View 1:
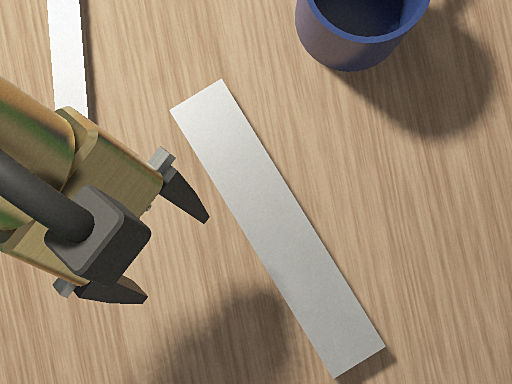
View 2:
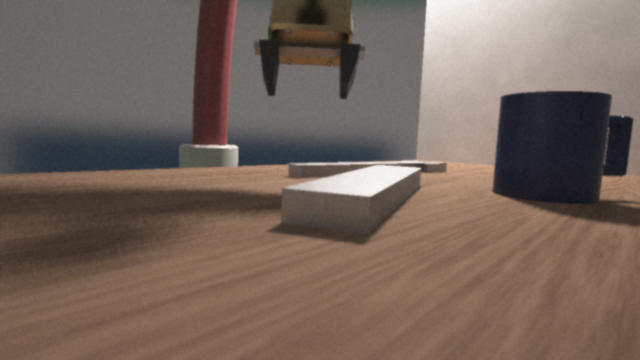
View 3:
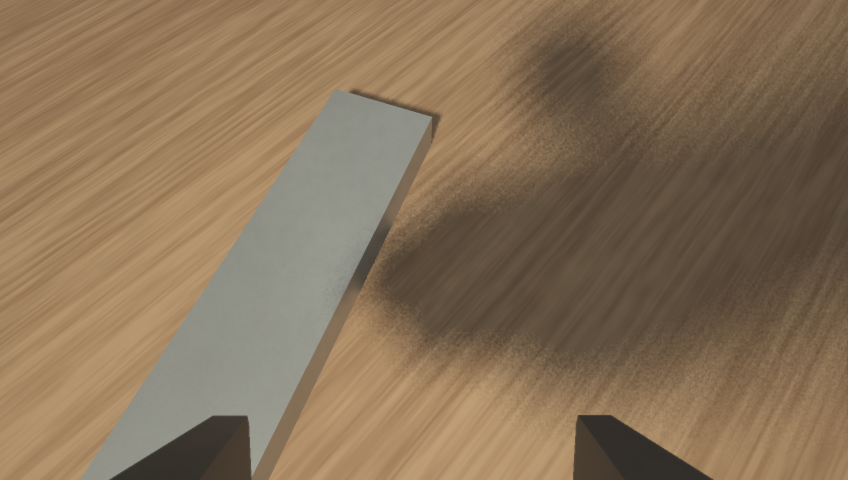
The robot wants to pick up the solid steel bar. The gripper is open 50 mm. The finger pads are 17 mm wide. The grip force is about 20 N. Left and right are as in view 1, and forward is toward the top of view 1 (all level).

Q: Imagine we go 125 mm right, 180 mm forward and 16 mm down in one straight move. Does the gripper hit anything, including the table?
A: Yes
